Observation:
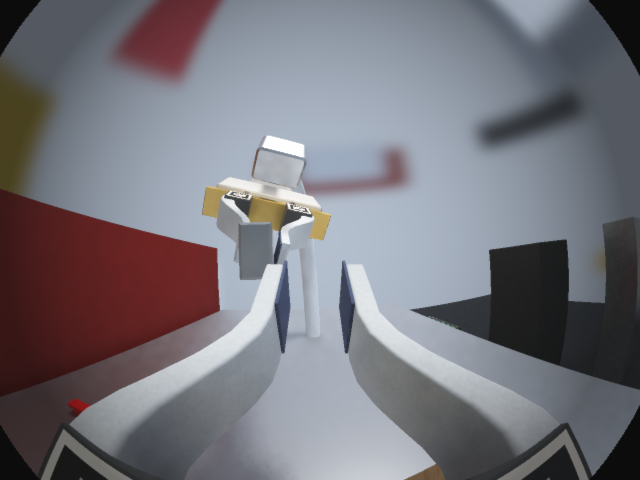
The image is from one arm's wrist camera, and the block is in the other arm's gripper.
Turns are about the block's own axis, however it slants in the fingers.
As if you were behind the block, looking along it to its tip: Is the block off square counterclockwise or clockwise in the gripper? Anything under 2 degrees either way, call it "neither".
Clockwise

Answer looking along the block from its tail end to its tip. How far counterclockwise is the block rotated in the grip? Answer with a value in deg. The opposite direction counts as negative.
-13

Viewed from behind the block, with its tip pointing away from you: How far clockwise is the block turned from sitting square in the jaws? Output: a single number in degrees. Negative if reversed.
13
